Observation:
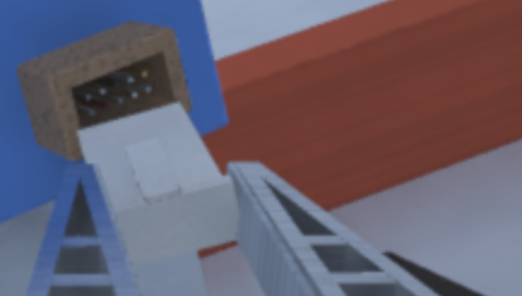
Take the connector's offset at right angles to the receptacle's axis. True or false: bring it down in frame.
False

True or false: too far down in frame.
True

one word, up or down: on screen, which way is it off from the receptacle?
down

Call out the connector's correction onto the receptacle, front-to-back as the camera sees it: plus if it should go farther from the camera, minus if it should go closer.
-2.2 mm

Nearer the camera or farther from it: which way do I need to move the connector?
Nearer the camera.

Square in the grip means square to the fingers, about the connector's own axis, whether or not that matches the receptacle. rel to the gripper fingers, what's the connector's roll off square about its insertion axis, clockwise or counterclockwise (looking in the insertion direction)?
counterclockwise

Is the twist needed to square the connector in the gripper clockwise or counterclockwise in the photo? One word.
clockwise

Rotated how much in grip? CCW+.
+16°

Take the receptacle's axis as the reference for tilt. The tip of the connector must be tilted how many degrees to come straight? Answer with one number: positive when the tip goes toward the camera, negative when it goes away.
+16°

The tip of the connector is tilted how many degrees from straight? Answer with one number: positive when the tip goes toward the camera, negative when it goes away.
-16°

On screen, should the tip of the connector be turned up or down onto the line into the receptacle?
down

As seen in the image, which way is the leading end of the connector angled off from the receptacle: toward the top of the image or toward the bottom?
top

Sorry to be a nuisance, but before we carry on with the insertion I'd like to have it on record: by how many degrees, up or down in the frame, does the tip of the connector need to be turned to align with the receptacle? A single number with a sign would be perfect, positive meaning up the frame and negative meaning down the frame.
-17°
